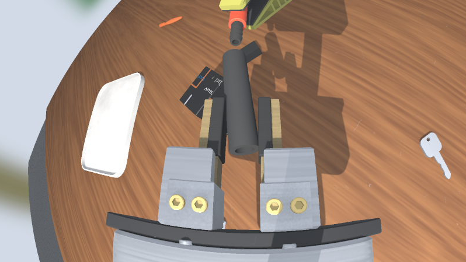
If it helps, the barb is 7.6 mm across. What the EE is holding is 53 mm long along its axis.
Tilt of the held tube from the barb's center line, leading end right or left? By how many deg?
7.9° left

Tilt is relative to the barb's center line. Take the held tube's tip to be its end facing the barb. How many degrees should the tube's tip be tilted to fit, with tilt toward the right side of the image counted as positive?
7.9°

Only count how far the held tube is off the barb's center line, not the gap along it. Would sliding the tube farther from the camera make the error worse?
Yes

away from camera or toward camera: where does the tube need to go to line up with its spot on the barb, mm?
toward camera, 3.6 mm

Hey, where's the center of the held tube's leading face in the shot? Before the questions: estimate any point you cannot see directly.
(234, 57)

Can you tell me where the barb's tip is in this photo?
(235, 42)

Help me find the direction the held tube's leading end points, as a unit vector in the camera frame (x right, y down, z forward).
[-0.15, -0.83, 0.54]

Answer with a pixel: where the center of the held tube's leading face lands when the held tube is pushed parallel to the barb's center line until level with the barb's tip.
(235, 46)

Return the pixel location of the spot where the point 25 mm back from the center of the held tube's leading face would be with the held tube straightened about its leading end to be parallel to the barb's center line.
(230, 95)
